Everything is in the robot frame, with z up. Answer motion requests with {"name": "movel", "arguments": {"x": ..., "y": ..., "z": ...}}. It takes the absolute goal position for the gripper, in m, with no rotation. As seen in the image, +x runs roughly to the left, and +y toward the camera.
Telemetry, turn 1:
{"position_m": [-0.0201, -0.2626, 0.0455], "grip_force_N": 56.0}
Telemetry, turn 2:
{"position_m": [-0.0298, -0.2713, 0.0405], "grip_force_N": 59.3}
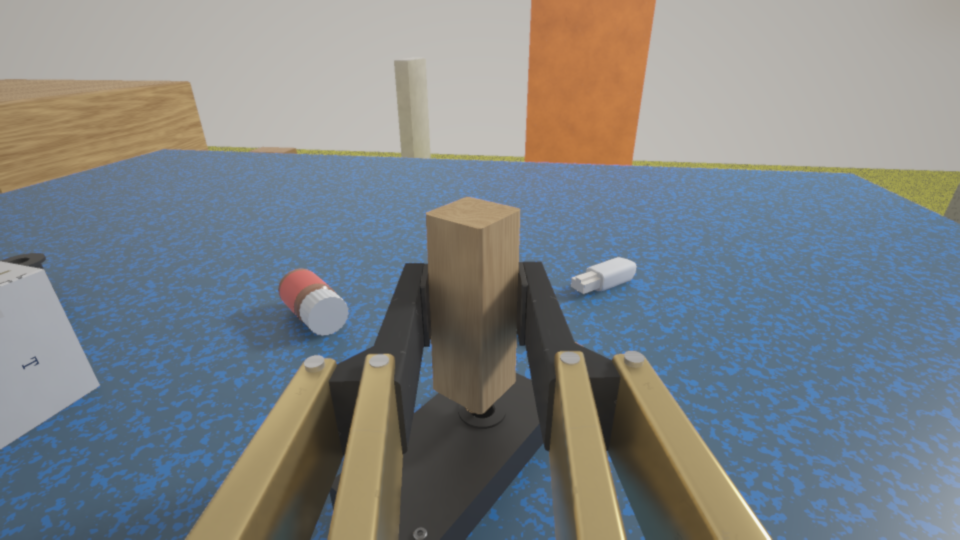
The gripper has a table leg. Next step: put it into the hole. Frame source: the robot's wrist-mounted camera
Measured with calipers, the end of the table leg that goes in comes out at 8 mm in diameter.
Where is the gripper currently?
[-0.0298, -0.2713, 0.0405]
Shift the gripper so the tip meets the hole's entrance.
{"name": "movel", "arguments": {"x": -0.0327, "y": -0.2727, "z": 0.0380}}
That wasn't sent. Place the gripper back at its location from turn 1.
{"name": "movel", "arguments": {"x": -0.0201, "y": -0.2626, "z": 0.0455}}
